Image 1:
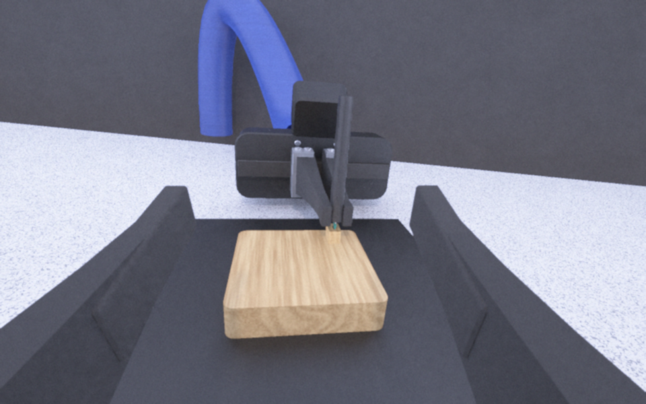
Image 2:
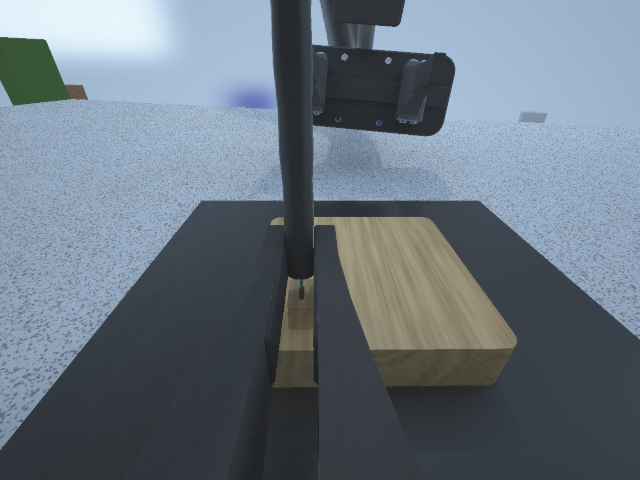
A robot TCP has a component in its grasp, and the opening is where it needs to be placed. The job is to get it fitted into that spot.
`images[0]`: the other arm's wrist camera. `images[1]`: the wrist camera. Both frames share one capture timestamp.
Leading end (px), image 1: x=334, y=227
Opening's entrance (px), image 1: x=333, y=227
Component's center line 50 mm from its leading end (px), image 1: x=341, y=146
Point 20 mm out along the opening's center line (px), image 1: x=336, y=197
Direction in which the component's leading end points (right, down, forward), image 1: [-0.07, 0.93, 0.36]
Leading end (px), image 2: x=301, y=283
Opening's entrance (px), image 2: x=301, y=292
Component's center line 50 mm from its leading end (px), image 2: x=294, y=83
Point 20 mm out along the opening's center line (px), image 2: x=299, y=230
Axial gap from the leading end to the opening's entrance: 0.001 m
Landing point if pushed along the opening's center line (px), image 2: x=302, y=286
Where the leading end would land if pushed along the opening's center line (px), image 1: x=334, y=229
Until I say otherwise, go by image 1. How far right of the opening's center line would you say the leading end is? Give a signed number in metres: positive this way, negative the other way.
0.001
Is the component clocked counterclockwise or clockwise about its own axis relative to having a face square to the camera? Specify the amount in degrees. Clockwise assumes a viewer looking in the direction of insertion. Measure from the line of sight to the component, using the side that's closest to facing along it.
Can't tell exactly from this view: probably between 10° clockwise and 47° counterclockwise. I'd look again from closer, or from another side.
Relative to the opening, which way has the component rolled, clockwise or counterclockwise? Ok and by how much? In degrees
0°
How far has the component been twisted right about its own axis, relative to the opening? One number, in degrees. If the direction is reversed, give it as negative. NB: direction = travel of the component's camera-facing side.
0
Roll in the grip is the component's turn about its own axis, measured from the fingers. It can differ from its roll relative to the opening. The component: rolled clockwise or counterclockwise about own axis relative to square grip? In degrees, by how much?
0°
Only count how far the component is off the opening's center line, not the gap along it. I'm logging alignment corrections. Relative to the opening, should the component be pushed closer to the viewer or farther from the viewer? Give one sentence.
It should be pushed farther from the viewer.
